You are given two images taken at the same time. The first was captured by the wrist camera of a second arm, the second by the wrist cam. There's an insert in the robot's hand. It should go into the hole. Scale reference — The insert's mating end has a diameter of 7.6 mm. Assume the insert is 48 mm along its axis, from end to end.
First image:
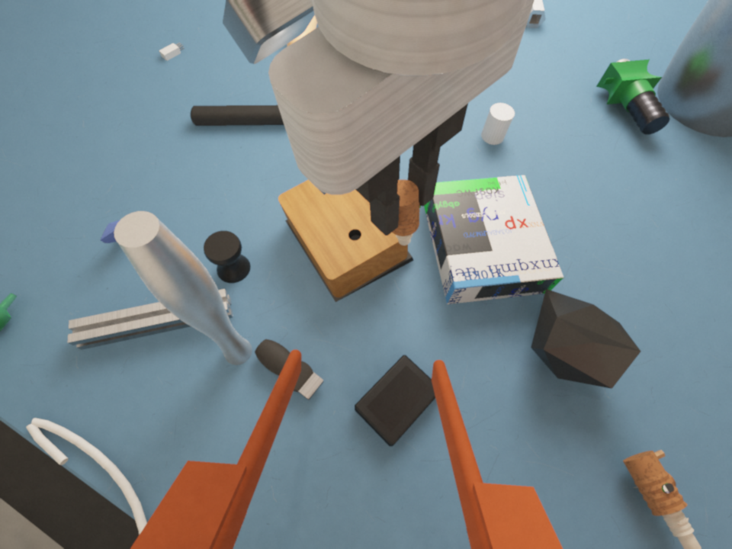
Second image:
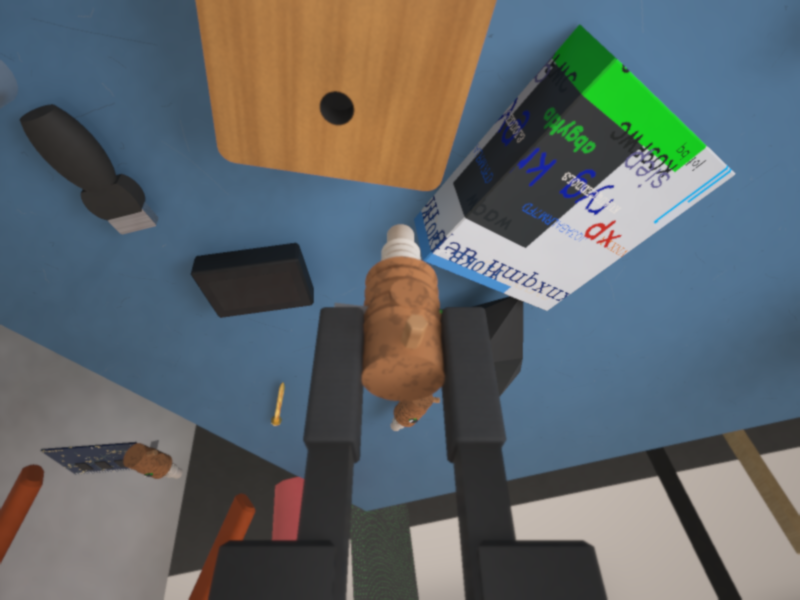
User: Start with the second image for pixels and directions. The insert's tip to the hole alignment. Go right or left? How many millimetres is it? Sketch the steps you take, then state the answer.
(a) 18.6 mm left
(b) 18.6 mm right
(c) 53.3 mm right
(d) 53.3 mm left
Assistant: Tip at [400, 234], hole at [337, 108]
Gap along the axis ≈ 12.6 mm
Pushed straight in, it lands at [399, 206]
Its miss has a component of 67.9 px right
Scale that way ≈ 3.65 px/mm
Offset = 67.9 / 3.65 = 18.6 mm
So: a
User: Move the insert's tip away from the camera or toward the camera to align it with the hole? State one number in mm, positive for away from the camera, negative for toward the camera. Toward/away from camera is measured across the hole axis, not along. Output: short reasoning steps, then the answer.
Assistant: The second image: tip at [400, 234], hole at [337, 108]
The first image: tip at [404, 240], hole at [354, 234]
Let g be the gap along the axis, d the offset away from the second image's camera, and s the offset to the right in the second image
s ≈ 18.6 mm
In the second image it looks 27.7 mm out along the axis: 0.45 g + 0.88 d - 0.16 s = 27.7
In the first image it looks -9.0 mm out along the axis: 0.49 g - 0.78 d + 0.38 s = -9.0
Solving: g = 12.5 mm, d = 28.5 mm
So: -28.5
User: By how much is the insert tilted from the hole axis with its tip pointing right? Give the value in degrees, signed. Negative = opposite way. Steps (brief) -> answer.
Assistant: Tip at [400, 234]
30 mm back along its center line: [401, 314]
If it were straight, that would be at [401, 319]
The difference has a component of 0.7 px left
At about 4.25 px/mm, that's 0.7 / 4.25 = 0.2 mm
Its rear end leans asin(0.2 / 30) = 0° that way
So: 0
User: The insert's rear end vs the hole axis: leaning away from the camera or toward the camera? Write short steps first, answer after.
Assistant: If it were straight, the insert would be seen about 41° from end-on
It's seen about 38° from end-on
Its rear end leans 41 - 38 = 3° toward the camera, so its tip points away from the camera
So: Toward
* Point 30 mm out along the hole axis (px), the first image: [350, 210]
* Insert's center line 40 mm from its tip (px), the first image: [402, 201]
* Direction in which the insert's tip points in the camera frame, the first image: [0.11, 0.44, 0.89]
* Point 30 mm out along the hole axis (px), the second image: [324, 179]
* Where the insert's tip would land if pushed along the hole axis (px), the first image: [404, 249]
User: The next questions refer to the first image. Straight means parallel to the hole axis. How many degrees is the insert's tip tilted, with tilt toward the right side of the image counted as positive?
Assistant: 2°
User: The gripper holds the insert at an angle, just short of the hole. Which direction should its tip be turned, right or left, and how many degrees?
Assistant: Left, 2 degrees
